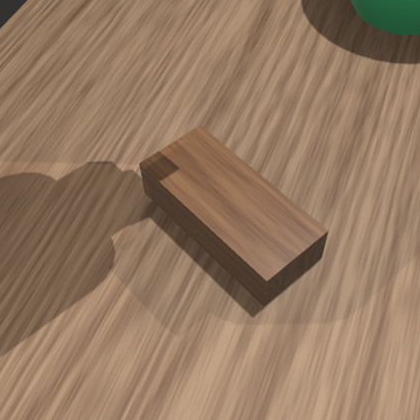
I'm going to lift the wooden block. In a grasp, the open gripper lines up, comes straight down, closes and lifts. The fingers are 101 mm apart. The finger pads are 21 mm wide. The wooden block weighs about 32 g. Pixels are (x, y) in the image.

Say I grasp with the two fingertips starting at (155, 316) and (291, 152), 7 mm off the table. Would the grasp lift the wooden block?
Yes
